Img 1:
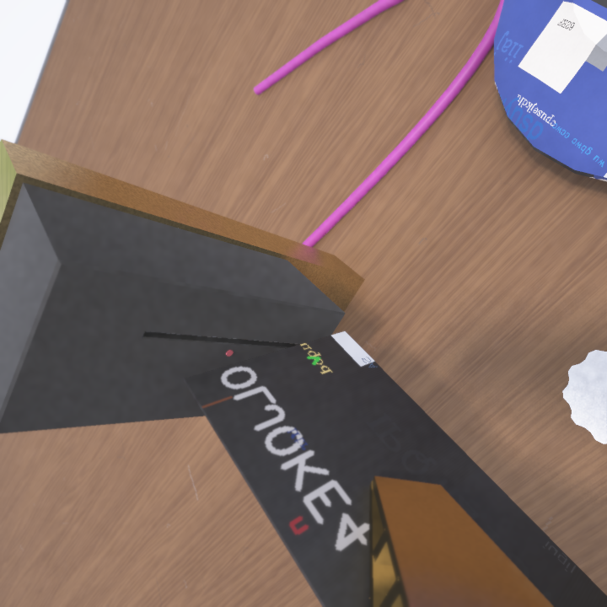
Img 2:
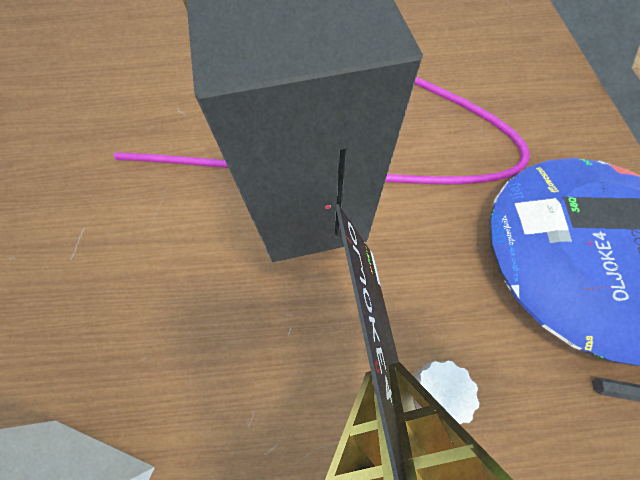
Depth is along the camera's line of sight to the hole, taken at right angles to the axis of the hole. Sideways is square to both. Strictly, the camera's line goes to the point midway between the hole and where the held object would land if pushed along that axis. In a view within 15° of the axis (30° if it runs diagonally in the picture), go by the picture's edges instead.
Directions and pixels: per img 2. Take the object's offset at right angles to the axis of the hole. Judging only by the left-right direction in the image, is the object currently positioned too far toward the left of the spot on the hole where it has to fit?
No

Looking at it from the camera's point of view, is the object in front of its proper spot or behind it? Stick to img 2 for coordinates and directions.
behind

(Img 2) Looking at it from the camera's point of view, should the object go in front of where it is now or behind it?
front

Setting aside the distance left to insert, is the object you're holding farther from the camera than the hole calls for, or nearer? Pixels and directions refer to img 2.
Farther

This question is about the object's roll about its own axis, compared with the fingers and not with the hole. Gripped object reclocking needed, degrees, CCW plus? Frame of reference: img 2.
+2°

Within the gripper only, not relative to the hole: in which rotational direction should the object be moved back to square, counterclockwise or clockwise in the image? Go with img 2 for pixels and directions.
Counterclockwise

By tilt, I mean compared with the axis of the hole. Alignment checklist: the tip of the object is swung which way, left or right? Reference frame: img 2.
right

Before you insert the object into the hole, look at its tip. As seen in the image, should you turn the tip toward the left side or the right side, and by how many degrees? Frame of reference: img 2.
The left side, 3 degrees

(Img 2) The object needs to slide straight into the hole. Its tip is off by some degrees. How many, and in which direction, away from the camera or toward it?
3 degrees, toward the camera.

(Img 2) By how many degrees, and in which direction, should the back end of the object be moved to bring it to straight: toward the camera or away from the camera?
3°, toward the camera

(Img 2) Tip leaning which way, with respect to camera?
Toward the camera.

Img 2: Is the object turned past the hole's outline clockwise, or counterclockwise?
counterclockwise

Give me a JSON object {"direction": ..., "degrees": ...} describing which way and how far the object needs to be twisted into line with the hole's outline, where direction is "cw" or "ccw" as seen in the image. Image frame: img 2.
{"direction": "cw", "degrees": 18}

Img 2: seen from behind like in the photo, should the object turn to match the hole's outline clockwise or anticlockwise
clockwise
